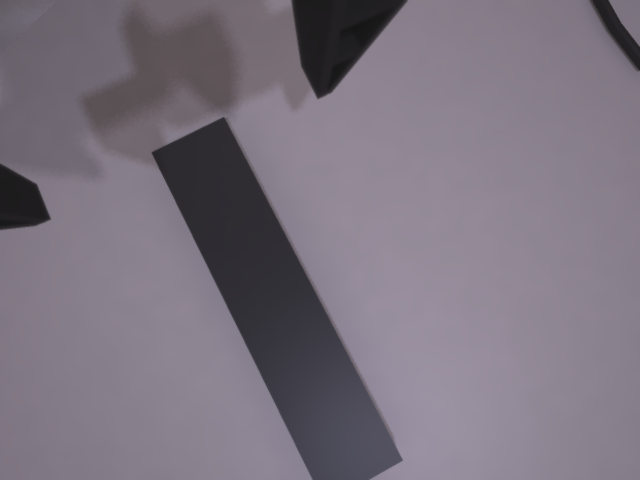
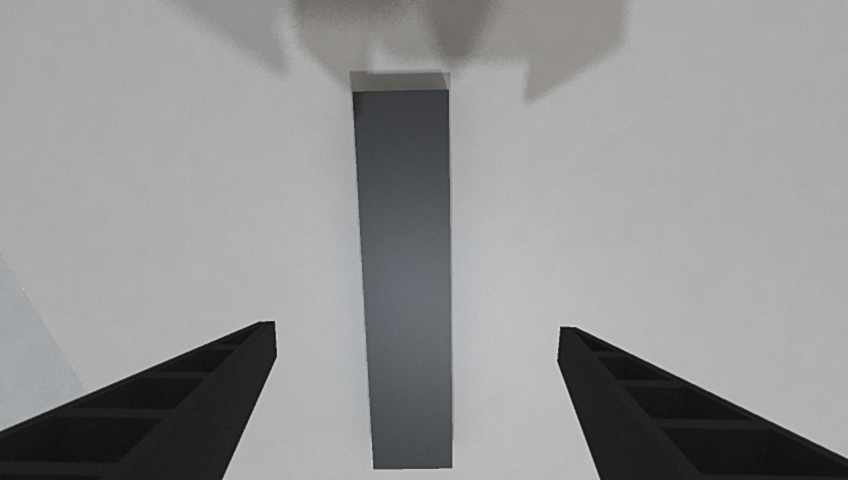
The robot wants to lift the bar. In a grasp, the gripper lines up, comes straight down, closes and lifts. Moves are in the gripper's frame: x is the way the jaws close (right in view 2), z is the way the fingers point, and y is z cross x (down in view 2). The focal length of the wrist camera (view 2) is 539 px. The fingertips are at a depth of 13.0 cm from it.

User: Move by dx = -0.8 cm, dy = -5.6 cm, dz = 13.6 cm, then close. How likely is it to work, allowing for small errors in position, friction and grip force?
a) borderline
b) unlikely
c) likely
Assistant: c

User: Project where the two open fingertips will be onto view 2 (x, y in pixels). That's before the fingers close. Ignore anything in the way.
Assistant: (332, 96) and (480, 98)

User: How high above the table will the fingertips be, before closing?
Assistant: 0.5 cm

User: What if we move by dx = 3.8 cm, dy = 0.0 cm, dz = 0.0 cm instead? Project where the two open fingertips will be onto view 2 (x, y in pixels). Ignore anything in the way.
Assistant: (435, 341) and (718, 347)

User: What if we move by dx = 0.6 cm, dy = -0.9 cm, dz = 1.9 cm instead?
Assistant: (314, 277) and (566, 282)

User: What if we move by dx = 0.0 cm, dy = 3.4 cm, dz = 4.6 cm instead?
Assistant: (318, 371) and (518, 374)

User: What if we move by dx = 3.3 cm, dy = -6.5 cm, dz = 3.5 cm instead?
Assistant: (419, 63) and (671, 67)

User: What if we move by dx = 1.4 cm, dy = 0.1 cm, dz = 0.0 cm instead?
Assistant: (335, 345) and (617, 350)

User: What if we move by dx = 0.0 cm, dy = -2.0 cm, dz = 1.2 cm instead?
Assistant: (284, 245) and (554, 250)

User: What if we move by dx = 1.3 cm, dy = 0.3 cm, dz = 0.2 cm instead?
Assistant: (333, 347) and (609, 352)

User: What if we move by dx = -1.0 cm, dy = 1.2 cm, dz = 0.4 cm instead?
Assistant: (245, 374) and (512, 379)
